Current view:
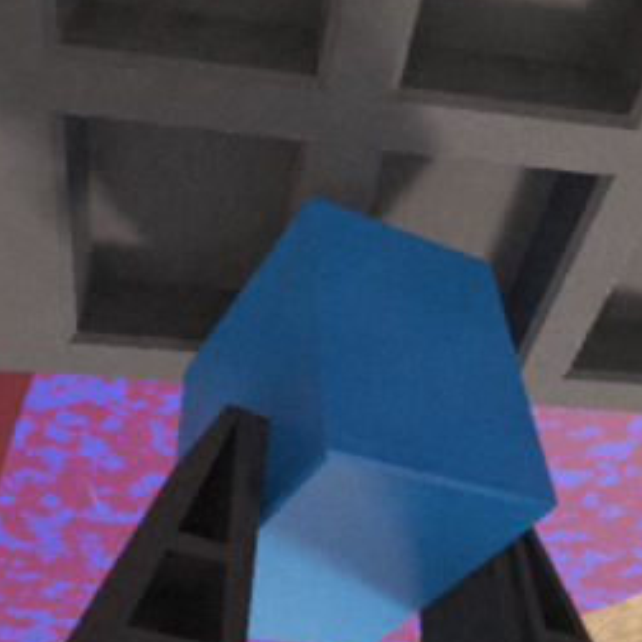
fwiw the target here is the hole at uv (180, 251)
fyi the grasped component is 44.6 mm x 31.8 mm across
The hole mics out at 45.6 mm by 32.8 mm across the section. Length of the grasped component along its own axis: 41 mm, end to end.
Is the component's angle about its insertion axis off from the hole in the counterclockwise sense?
No.
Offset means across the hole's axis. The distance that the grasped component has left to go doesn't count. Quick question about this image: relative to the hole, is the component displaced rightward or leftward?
It's displaced rightward.
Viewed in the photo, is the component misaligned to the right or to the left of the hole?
Right
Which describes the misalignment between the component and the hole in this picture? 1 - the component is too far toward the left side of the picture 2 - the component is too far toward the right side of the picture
2
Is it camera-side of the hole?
No.
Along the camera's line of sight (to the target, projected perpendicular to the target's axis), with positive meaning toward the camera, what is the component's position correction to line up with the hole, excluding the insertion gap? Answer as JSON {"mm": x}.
{"mm": 11.5}
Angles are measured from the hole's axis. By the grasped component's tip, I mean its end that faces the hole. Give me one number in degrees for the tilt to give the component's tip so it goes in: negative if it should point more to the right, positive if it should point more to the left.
-3°
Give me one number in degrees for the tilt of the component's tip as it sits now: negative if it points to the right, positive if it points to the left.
+3°
